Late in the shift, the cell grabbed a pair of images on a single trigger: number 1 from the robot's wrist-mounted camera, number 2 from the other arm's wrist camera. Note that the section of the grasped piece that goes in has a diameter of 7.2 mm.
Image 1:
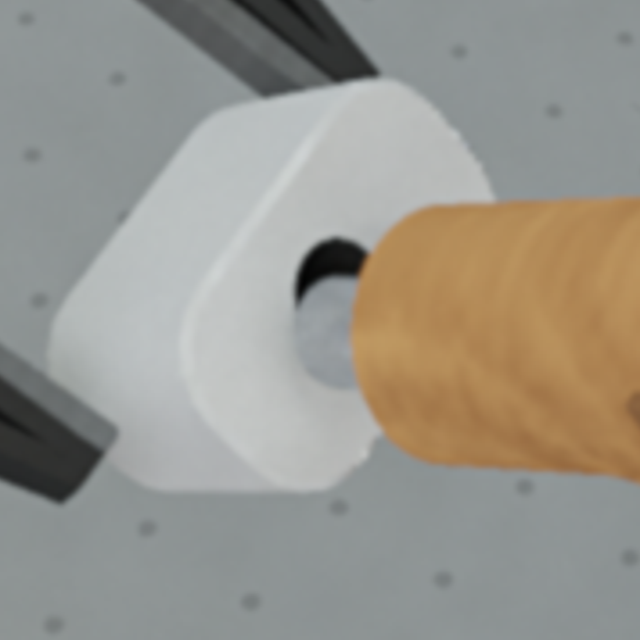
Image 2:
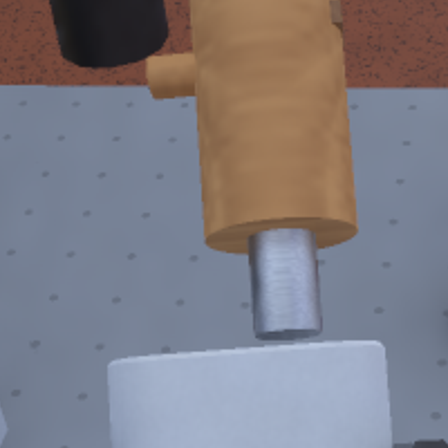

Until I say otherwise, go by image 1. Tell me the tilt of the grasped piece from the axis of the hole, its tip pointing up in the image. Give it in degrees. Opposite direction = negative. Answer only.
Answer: +4
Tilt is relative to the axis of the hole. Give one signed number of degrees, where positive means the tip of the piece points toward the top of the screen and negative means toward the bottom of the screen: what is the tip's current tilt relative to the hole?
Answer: 4
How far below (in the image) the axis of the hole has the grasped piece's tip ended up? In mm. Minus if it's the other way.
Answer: +2.5
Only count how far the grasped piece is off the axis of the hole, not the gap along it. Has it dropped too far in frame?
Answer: Yes
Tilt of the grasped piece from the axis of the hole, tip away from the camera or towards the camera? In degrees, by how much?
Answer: 4° towards
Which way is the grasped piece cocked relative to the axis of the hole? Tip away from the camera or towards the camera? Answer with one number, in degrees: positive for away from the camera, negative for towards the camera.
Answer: -4
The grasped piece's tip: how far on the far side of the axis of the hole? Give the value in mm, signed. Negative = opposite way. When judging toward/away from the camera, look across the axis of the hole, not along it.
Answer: -2.0
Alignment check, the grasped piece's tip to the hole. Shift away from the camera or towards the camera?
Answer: away
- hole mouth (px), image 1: (340, 294)
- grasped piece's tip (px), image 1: (335, 333)
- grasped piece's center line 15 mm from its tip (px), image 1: (502, 335)
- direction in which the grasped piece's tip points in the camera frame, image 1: [-0.79, -0.06, 0.61]
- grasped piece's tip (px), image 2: (288, 335)
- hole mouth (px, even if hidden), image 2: (259, 352)
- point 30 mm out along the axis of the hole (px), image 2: (239, 70)
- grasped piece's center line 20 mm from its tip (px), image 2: (275, 150)
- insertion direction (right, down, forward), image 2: [0.07, 0.99, -0.09]
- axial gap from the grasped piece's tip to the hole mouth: 1.6 mm
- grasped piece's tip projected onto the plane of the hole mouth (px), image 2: (289, 350)
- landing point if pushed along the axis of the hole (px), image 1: (320, 334)
